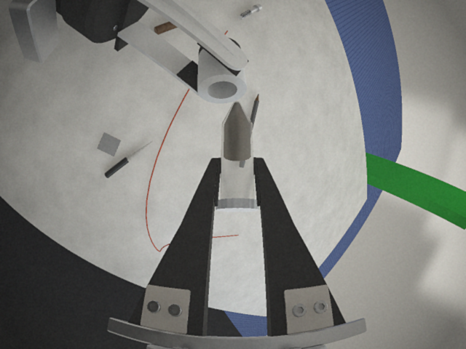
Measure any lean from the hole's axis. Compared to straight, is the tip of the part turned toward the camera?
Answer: No

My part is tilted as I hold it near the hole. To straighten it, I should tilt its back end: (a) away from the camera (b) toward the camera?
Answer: a

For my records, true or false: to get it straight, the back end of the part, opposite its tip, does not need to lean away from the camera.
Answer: False

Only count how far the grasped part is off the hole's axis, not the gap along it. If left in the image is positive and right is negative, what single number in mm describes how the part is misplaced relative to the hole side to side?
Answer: -9.3 mm

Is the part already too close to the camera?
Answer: No

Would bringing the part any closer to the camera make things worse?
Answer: No

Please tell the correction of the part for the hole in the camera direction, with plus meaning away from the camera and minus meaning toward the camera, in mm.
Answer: -4.4 mm

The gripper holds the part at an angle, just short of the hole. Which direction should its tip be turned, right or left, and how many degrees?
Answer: Left, 4 degrees

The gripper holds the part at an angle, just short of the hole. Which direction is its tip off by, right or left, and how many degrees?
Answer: Right, 4 degrees
